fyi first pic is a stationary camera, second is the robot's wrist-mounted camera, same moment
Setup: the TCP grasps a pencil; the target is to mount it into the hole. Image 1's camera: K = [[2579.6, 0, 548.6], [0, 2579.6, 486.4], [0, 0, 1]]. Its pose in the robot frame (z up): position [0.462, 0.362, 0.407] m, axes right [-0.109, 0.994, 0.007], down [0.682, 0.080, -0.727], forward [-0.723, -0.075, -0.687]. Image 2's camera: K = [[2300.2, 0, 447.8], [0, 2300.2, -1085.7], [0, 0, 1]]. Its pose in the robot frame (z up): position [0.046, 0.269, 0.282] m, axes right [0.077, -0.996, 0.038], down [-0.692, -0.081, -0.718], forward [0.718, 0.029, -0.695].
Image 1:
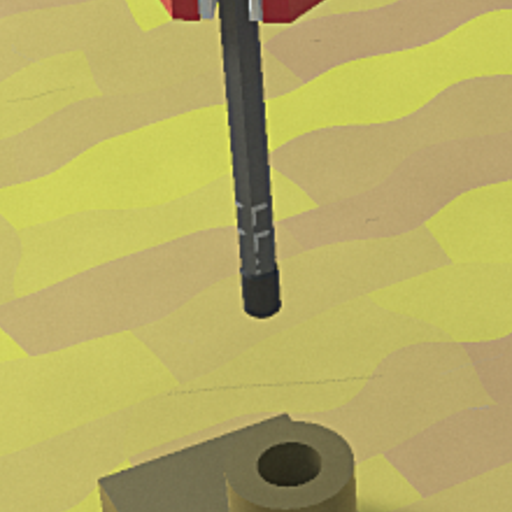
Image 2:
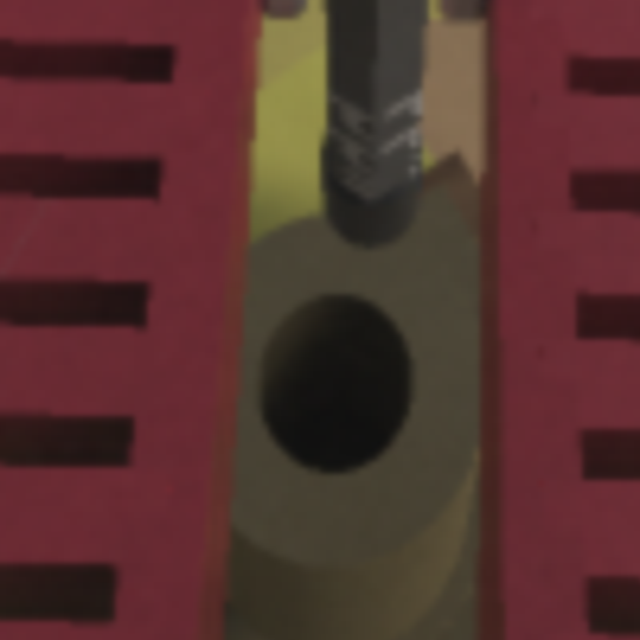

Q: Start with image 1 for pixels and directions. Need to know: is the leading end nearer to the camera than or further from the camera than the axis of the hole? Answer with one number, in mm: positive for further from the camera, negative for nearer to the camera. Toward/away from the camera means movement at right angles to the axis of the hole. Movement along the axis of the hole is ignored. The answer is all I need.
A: -1.3
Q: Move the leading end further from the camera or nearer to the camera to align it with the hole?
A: further
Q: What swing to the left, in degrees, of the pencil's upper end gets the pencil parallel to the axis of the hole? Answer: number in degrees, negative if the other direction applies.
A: 0
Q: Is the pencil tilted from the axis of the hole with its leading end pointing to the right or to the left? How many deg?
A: 0°
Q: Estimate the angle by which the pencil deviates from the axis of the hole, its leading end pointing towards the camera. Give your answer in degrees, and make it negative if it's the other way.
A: 0
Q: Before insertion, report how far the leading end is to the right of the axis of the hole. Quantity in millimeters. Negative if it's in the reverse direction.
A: -2.6
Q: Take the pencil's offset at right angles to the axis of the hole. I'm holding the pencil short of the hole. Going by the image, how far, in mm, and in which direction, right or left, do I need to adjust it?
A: 2.6 mm, right
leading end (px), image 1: [262, 310]
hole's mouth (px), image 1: [289, 464]
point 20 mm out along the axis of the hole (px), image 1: [283, 387]
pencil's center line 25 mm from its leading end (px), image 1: [253, 201]
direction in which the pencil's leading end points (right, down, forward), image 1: [-0.01, 0.73, 0.69]
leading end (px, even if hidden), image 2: [371, 198]
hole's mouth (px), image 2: [335, 381]
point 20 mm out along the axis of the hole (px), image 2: [336, 309]
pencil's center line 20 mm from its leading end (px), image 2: [373, 96]
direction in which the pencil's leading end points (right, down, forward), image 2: [-0.03, 0.72, 0.70]
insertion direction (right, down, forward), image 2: [-0.04, 0.72, 0.70]
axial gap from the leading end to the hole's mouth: 40.4 mm
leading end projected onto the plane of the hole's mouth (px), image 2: [364, 358]
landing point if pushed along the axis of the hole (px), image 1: [276, 469]
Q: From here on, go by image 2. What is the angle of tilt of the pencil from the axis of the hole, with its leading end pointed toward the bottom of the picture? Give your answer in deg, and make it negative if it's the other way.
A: 0
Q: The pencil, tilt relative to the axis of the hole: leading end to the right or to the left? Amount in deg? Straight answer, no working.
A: 0°
